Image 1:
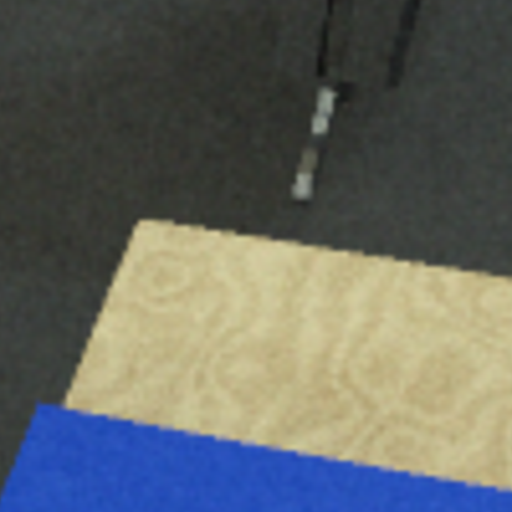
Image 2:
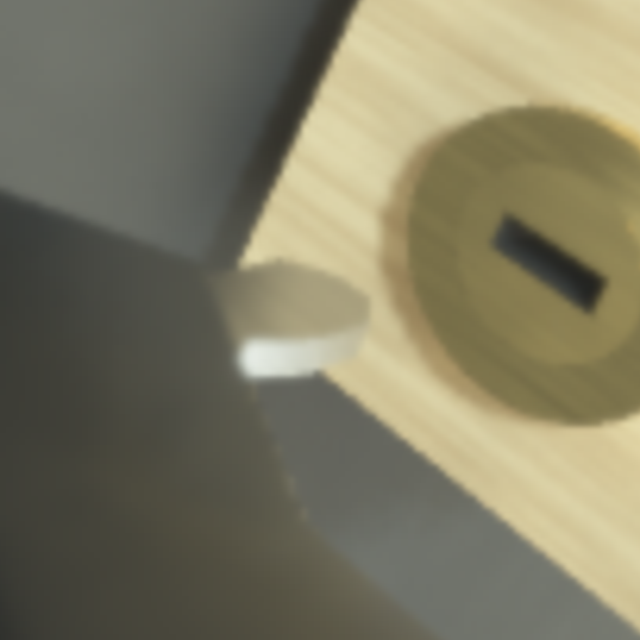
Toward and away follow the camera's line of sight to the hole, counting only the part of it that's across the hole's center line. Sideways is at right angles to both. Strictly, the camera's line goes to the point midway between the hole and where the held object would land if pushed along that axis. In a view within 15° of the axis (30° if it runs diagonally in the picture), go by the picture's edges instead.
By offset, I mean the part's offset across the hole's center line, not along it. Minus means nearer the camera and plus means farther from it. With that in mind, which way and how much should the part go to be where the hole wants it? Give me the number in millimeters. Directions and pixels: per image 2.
-3 mm
